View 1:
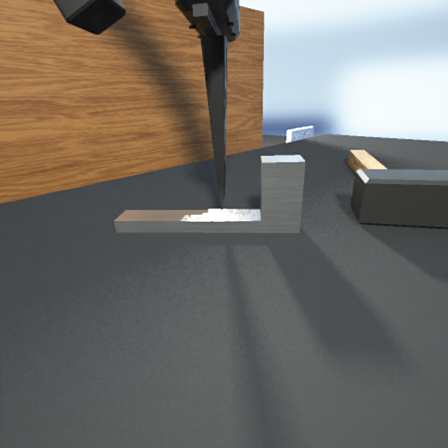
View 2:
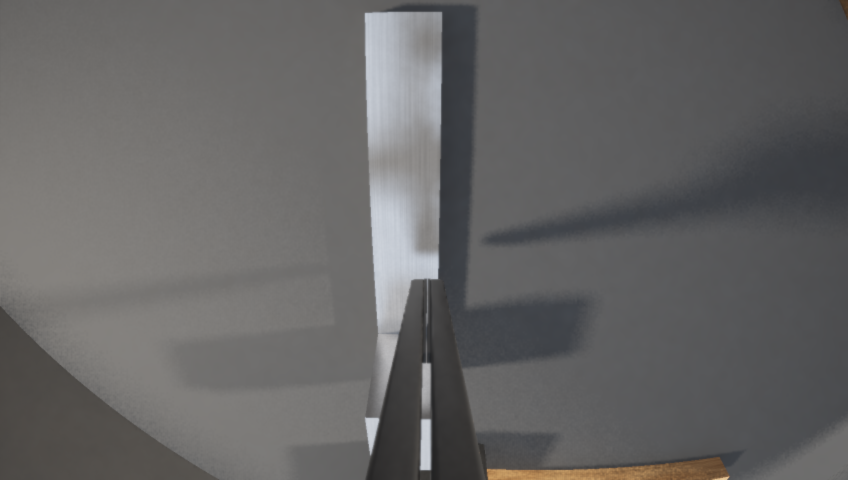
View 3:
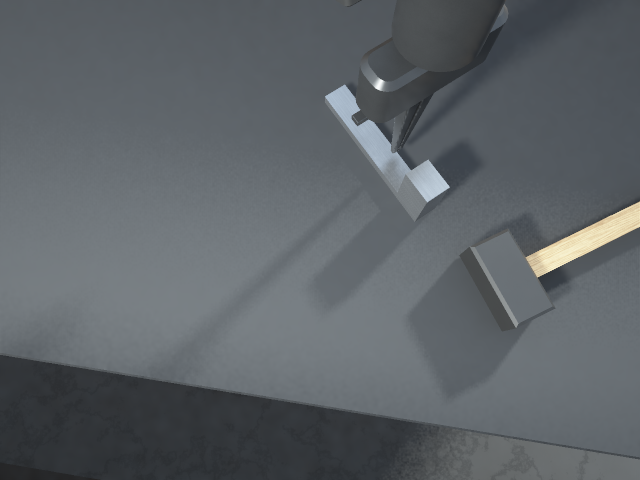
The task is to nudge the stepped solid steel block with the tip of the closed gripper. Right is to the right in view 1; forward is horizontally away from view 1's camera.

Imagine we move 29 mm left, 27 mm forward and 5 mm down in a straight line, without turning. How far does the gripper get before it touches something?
All the way
